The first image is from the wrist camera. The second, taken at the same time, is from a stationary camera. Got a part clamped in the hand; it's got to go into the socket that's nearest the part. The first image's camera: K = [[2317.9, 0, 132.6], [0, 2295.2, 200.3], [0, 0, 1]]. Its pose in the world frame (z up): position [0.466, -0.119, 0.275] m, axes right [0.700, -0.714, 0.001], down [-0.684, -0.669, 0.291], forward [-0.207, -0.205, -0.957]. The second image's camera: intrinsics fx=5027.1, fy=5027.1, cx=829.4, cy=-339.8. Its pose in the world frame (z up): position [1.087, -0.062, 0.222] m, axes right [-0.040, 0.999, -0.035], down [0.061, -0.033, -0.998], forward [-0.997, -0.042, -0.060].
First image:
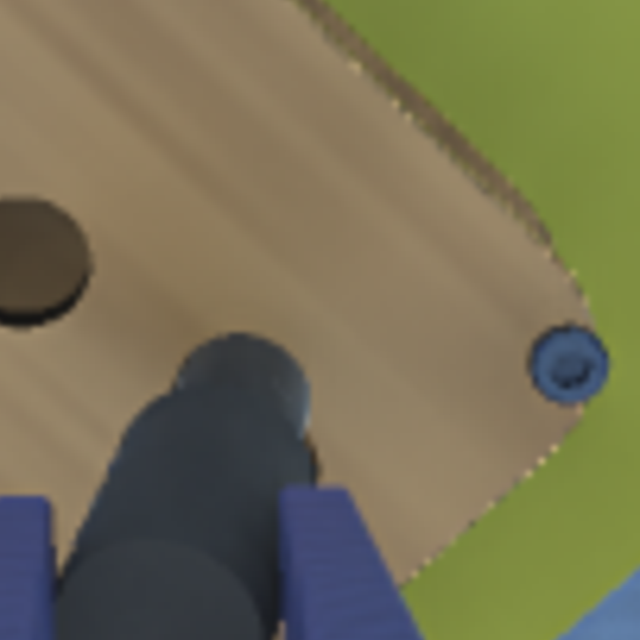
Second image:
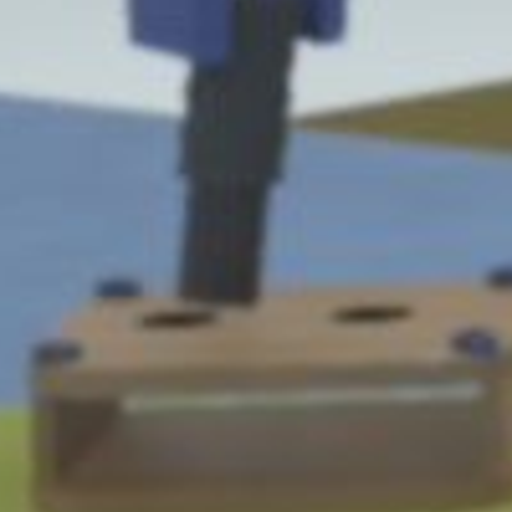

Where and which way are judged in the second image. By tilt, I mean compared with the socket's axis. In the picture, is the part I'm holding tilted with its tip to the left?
Yes
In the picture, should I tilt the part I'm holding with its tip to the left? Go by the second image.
No
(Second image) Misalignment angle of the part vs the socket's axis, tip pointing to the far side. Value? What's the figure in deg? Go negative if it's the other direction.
-6
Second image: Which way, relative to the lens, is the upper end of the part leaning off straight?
Away from the lens
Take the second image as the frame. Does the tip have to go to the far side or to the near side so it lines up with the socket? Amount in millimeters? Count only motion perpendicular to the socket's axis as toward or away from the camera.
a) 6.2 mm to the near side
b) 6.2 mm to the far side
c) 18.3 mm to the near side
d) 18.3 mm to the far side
b
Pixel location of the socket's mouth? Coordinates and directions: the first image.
[250, 471]
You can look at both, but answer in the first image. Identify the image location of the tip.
[243, 395]
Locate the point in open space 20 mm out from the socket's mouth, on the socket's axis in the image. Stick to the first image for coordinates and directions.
[263, 577]
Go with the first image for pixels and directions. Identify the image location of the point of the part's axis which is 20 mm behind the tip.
[207, 494]
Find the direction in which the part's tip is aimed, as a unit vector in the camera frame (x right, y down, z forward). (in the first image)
[0.17, -0.29, 0.94]
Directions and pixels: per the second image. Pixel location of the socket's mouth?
[177, 319]
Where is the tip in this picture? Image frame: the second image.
[216, 303]
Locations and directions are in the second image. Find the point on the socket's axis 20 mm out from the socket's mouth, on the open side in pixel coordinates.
[171, 173]
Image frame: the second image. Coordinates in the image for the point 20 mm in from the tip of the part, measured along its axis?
[231, 155]
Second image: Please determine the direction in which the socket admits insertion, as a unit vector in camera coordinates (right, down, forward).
[0.04, 1.00, 0.06]
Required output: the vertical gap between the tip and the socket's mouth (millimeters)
3.0
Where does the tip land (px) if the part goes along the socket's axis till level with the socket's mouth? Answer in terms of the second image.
[217, 326]
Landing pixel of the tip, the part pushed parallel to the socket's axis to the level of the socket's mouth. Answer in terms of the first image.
[241, 381]
